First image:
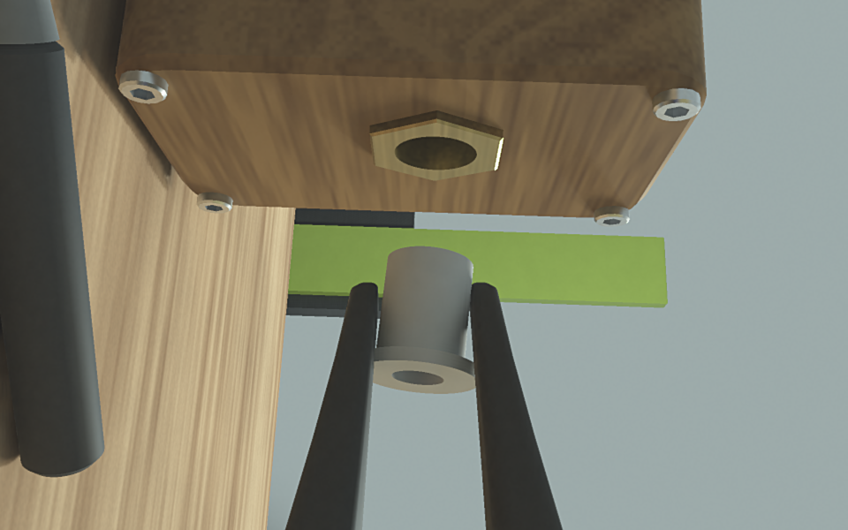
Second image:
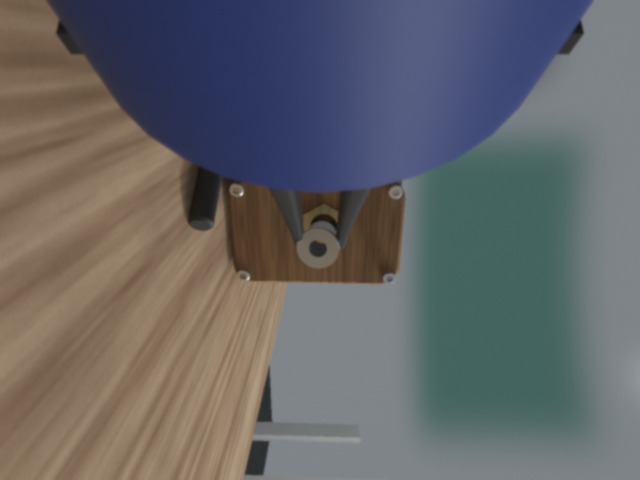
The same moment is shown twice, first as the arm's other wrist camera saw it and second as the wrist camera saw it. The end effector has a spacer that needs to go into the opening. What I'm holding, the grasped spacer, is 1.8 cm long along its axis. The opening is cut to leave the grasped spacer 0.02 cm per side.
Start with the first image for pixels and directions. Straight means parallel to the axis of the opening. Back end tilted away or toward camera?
toward
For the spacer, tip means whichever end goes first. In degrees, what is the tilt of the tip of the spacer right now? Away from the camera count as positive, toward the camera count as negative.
+5°
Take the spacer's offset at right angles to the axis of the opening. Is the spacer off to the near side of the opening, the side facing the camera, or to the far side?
near
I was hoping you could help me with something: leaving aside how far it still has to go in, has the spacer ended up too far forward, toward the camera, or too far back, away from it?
forward
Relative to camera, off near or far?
Near
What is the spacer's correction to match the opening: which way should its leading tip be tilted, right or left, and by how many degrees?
Left, 4 degrees
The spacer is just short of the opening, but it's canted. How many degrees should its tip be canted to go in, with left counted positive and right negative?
+4°
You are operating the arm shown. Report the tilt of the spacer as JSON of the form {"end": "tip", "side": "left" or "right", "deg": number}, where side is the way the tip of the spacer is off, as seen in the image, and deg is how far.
{"end": "tip", "side": "right", "deg": 4}
